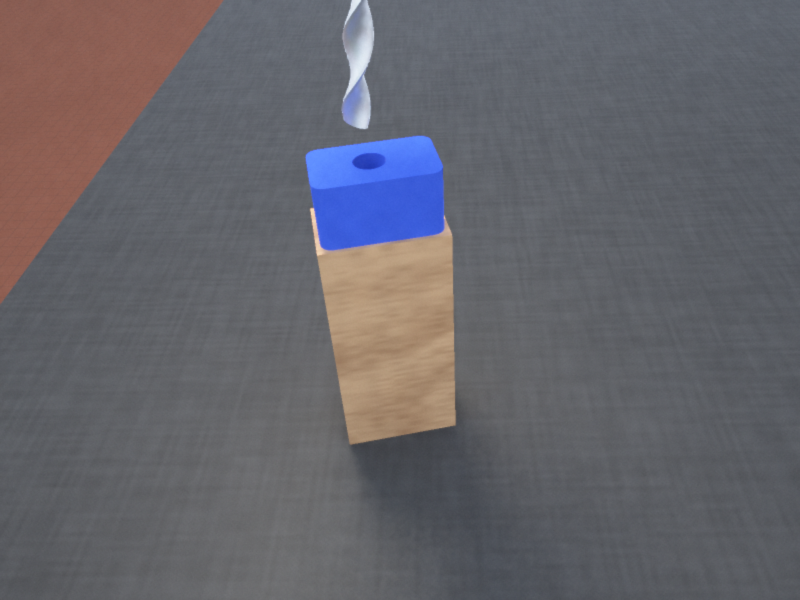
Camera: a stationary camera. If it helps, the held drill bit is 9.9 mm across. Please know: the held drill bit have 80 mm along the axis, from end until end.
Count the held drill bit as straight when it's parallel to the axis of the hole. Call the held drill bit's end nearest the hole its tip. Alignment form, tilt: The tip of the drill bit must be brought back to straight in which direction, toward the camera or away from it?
The tip must be brought back 3.6° toward the camera.
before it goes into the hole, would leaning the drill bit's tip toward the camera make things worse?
no
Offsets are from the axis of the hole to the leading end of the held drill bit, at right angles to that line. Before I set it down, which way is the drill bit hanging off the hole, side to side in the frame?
Left
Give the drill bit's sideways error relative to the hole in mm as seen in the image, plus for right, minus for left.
-3 mm
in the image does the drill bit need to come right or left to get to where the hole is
right
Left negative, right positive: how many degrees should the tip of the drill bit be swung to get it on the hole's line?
7.2°
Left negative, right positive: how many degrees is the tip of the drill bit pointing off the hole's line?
-7.2°
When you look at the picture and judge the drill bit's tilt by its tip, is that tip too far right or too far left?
The tip is too far left.
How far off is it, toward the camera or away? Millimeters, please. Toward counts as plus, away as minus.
-3 mm
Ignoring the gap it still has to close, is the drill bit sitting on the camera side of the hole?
No
